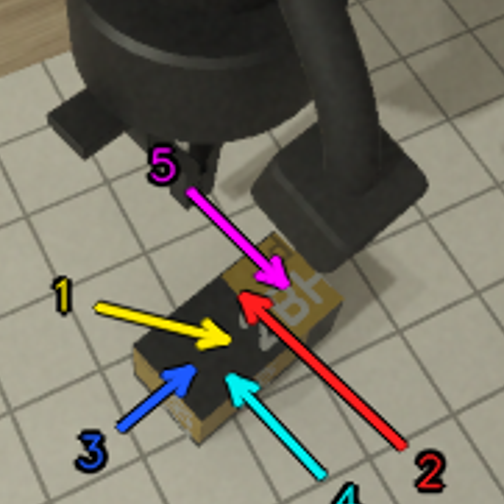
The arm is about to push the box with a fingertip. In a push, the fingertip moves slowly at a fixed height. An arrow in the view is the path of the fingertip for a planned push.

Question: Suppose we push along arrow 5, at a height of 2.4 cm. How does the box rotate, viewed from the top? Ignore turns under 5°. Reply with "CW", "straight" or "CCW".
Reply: CW
